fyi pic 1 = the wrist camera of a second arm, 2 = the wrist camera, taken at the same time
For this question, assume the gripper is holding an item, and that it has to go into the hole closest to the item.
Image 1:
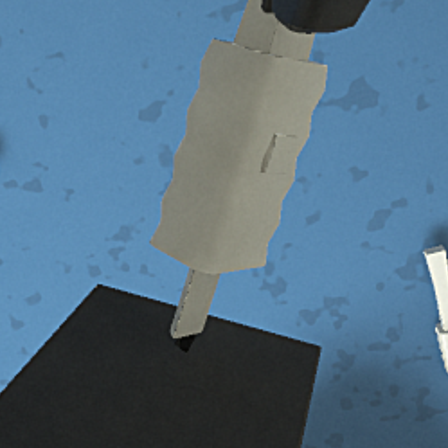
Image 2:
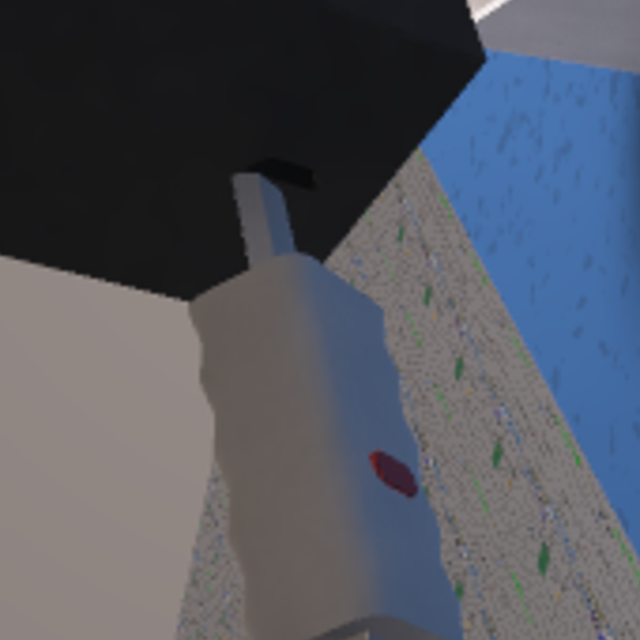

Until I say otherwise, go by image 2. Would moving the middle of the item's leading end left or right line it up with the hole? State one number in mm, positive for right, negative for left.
1.5
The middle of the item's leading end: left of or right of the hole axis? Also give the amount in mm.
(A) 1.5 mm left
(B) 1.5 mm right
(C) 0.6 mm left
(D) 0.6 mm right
A
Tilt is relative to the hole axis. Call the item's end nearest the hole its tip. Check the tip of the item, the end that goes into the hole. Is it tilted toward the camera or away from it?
Toward the camera
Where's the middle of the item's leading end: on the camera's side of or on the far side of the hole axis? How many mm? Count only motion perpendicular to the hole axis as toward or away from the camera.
camera's side, 1.1 mm
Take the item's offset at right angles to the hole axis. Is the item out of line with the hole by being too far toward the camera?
Yes
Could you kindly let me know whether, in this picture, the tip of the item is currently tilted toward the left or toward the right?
The tip is tilted toward the left.
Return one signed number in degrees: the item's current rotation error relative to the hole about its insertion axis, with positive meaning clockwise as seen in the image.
26.6
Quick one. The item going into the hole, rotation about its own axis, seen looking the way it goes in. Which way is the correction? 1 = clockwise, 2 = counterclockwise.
2
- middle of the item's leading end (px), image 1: (183, 332)
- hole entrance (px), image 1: (185, 338)
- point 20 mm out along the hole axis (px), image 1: (222, 139)
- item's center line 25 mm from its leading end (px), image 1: (266, 66)
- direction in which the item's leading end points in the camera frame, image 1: [-0.23, 0.92, 0.31]
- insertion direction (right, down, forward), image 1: [-0.09, 0.92, 0.39]
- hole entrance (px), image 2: (286, 172)
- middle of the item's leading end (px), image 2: (260, 186)
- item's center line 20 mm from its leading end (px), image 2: (335, 528)
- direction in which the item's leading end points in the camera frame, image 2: [-0.23, -0.75, 0.62]
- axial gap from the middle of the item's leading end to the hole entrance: 1.8 mm
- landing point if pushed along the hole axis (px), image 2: (257, 163)
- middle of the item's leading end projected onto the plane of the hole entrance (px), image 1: (180, 348)
